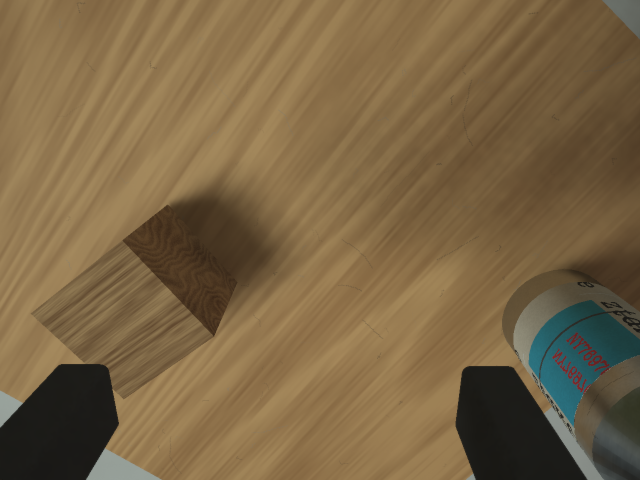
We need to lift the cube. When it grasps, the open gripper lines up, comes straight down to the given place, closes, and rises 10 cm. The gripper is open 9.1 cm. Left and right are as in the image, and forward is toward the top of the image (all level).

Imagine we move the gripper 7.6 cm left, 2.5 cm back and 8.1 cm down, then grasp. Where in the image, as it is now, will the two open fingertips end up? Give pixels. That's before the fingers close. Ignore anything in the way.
[35, 323] and [235, 323]

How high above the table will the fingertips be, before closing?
2.9 cm

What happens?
It's held firmly, and lifts cleanly.
